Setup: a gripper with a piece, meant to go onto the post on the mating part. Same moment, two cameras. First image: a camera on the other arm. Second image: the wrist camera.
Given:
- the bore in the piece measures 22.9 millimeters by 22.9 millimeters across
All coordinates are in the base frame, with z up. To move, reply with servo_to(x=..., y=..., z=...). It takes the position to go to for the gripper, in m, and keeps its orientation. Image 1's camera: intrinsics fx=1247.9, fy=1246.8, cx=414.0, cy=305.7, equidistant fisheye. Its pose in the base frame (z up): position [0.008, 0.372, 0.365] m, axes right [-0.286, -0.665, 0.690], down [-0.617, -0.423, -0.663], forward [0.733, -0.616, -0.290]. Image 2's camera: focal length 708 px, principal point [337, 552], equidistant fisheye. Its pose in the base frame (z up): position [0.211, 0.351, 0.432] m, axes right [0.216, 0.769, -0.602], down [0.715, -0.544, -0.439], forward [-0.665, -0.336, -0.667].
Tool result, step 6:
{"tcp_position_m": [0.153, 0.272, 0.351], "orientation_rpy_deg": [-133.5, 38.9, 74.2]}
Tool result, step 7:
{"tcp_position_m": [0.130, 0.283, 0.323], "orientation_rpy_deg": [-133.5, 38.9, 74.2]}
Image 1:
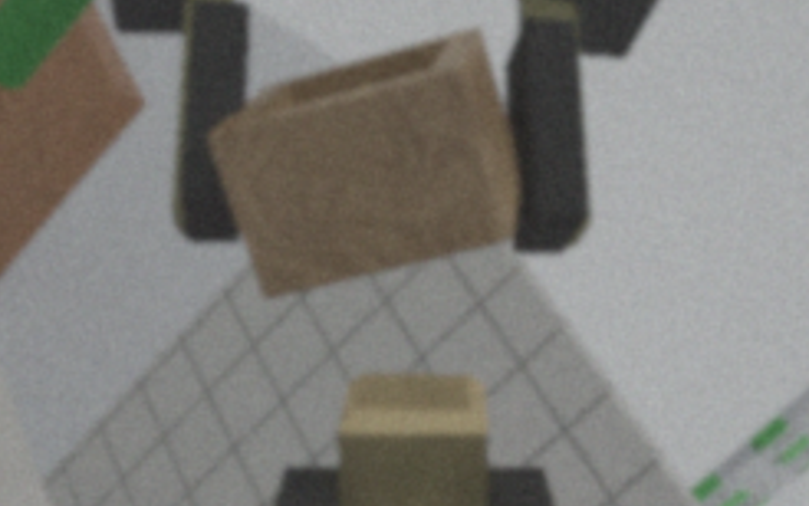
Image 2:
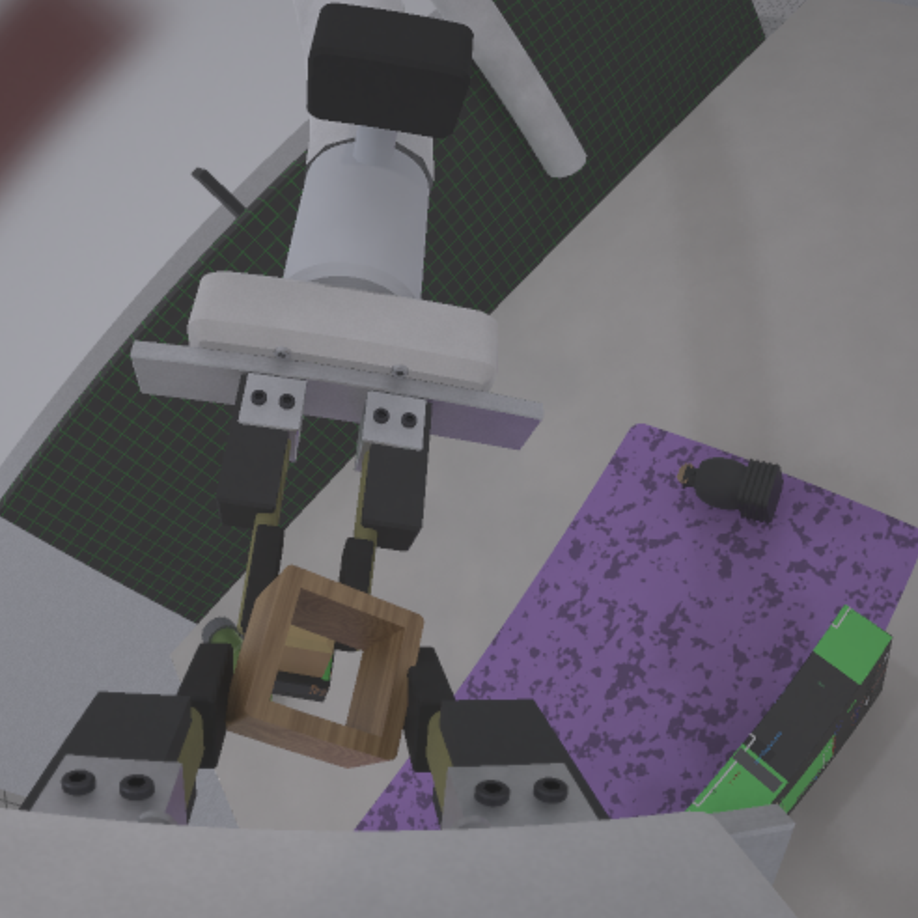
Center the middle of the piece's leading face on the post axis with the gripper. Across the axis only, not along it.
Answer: servo_to(x=0.113, y=0.291, z=0.326)

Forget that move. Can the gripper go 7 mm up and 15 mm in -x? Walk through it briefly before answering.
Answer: Now at [0.130, 0.283, 0.323]
Move by [-0.015, 0.000, 0.007]
x: 0.130 - 0.015 = 0.115
y: 0.283 + 0.000 = 0.283
z: 0.323 + 0.007 = 0.330
Final answer: servo_to(x=0.115, y=0.283, z=0.330)
